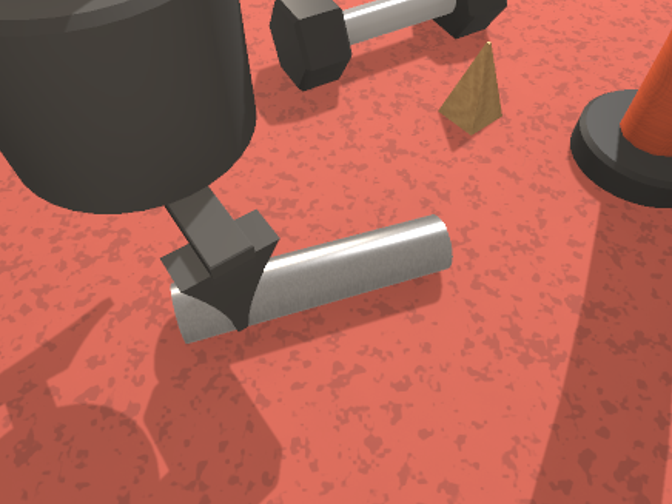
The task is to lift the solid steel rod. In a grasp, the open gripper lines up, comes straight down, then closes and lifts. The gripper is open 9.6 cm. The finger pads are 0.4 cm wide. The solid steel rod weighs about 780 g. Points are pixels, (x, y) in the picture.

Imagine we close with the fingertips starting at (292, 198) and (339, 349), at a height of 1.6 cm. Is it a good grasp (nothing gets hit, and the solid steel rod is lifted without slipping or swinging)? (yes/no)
yes
